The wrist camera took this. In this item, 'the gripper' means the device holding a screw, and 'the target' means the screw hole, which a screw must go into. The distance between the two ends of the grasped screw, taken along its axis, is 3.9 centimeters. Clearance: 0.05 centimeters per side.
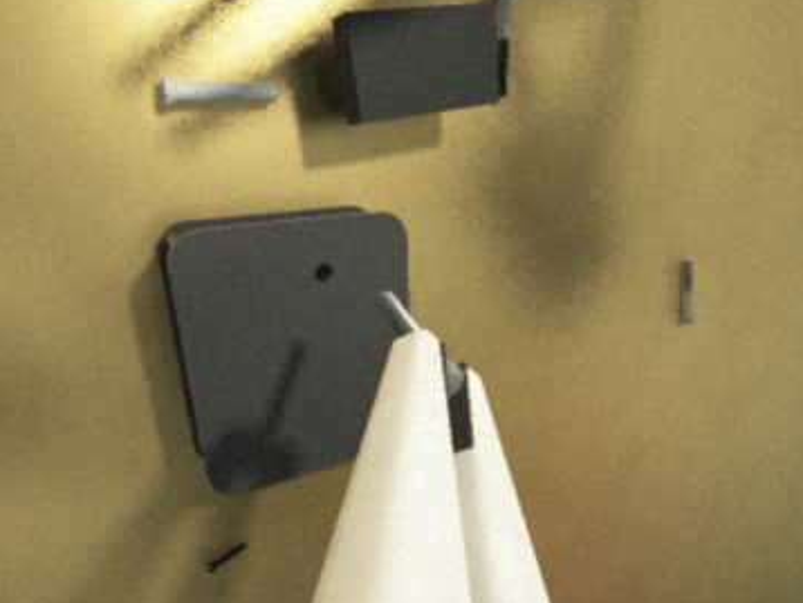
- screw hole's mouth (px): [324, 273]
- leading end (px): [384, 298]
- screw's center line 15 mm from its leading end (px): [405, 327]
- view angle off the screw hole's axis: 24.5 deg
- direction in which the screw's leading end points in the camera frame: [-0.37, -0.58, 0.73]
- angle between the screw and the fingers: 27.3 deg
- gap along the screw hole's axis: 38.1 mm
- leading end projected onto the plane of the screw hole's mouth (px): [330, 273]
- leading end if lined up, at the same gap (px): [377, 299]
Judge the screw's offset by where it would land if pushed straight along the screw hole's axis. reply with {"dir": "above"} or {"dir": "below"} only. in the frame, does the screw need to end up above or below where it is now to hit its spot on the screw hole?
{"dir": "below"}
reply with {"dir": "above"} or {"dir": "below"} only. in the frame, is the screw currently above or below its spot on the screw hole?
{"dir": "above"}
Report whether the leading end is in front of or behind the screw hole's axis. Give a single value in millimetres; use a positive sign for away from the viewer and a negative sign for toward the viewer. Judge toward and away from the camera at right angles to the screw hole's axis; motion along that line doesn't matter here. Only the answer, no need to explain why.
+1.9
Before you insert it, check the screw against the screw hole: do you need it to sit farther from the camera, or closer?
Closer
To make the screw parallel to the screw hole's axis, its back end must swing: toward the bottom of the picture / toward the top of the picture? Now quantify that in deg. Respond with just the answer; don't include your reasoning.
up, 17.0 deg
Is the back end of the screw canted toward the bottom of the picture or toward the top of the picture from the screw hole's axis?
down
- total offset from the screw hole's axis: 2.2 mm
